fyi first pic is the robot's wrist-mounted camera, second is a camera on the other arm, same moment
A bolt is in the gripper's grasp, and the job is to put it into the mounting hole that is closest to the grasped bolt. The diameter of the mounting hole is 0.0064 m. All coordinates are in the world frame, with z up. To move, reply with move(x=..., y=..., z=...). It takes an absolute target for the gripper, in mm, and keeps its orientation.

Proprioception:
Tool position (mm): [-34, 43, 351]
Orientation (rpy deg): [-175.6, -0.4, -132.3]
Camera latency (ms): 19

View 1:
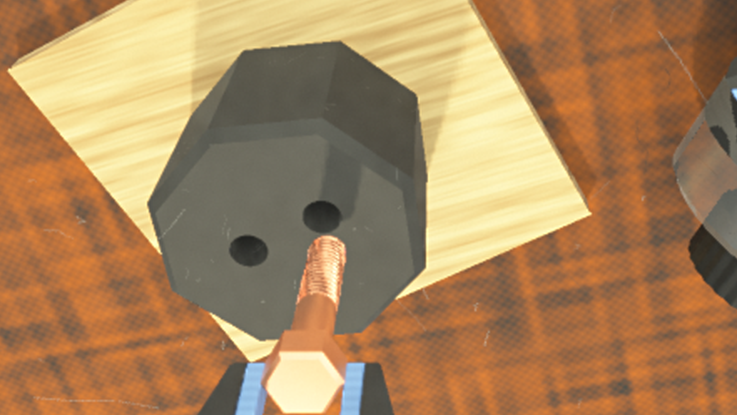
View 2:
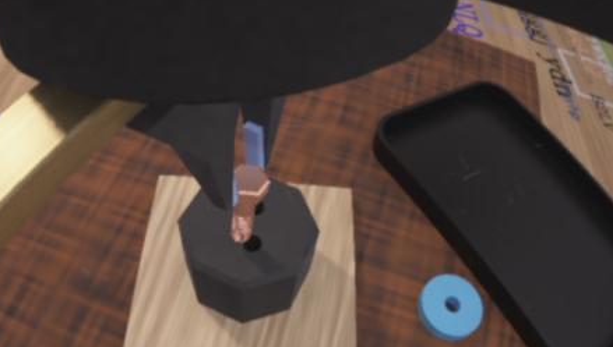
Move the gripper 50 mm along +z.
move(x=-34, y=43, z=401)
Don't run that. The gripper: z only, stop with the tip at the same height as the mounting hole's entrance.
move(x=-34, y=43, z=347)
